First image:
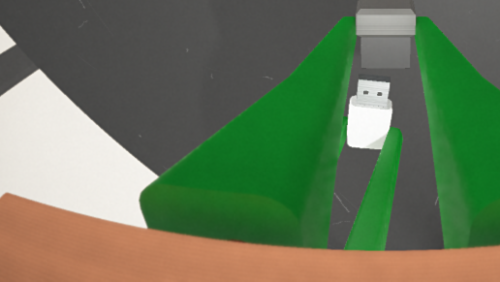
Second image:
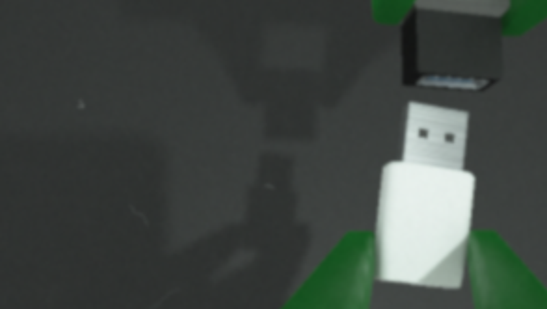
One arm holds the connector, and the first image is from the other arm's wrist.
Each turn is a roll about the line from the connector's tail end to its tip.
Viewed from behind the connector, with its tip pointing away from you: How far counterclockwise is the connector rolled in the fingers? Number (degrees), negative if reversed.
-18

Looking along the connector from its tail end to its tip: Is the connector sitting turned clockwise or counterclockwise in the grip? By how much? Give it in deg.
Clockwise, 18°

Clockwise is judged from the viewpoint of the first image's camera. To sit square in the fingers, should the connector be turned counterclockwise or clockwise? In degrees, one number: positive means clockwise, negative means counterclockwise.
18

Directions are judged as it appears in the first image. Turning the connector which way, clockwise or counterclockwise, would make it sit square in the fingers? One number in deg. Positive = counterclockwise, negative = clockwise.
-18
